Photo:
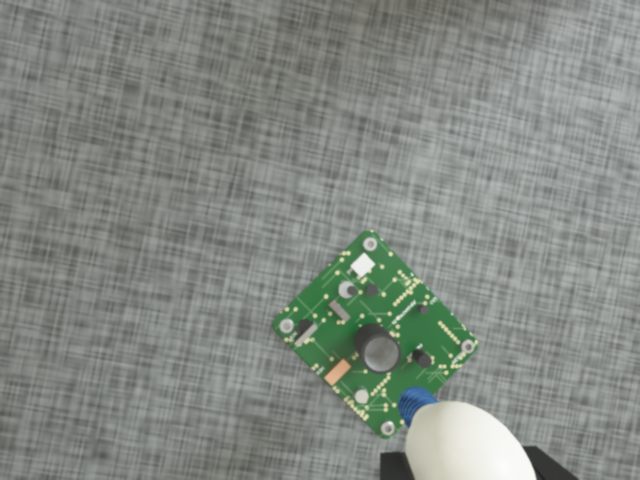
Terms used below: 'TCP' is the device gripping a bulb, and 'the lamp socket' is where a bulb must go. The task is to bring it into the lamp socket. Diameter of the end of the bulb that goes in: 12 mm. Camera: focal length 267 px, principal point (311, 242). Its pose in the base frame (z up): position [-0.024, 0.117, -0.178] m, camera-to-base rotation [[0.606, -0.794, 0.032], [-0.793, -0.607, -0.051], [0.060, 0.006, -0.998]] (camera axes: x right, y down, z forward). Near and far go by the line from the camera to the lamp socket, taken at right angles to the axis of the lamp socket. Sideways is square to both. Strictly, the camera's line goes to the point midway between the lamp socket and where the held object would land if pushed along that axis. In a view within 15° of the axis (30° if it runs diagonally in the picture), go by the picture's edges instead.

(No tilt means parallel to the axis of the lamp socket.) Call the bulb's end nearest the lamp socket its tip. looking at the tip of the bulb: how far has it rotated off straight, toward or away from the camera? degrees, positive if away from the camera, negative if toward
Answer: +7°

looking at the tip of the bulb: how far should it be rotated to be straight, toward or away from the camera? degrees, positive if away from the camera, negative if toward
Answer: -7°

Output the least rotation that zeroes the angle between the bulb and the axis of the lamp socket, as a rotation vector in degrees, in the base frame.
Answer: [6, -4, 0]

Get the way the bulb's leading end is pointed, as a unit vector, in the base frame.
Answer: [-0.06, -0.11, -0.99]

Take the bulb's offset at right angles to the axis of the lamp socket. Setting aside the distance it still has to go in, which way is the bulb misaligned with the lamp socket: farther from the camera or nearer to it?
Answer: Farther

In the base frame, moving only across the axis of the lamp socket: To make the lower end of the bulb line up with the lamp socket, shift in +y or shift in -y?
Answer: +y

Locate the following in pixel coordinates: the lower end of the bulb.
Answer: (415, 405)

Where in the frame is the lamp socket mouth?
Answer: (381, 354)

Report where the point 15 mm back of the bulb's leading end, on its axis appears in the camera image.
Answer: (439, 434)

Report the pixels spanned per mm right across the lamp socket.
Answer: 2.7

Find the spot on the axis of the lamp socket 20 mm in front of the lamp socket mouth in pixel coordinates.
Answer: (403, 383)

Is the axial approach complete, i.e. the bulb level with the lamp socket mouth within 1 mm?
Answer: no

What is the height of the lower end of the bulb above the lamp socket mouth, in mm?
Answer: 15

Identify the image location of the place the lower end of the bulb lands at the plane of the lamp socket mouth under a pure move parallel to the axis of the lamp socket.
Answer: (397, 379)
